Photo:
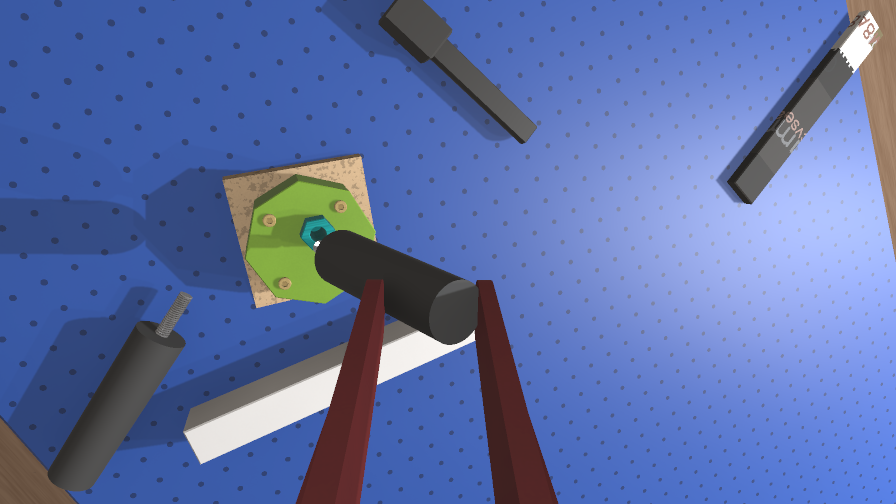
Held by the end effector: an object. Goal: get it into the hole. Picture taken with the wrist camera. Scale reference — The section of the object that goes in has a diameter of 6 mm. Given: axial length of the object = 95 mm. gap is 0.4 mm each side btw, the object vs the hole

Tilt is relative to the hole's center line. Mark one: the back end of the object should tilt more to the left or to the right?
left
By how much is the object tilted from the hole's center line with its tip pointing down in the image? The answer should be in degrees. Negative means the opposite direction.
+1
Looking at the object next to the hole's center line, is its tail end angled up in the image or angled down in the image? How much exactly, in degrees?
1 deg up
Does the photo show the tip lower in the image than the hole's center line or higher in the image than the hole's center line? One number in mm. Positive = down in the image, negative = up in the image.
+5
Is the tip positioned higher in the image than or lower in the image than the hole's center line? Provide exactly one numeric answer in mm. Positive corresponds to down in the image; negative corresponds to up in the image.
+5
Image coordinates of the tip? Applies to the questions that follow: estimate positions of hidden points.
(319, 247)
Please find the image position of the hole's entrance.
(318, 234)
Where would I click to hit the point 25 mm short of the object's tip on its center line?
(345, 259)
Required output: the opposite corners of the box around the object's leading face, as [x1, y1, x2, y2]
[312, 240, 325, 253]
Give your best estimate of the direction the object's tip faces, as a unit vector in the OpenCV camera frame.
[-0.60, -0.20, 0.77]
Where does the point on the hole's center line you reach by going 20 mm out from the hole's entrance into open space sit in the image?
(323, 246)
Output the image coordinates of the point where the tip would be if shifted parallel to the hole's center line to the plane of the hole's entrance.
(318, 245)
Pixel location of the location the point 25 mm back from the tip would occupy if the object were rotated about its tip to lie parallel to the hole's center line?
(325, 263)
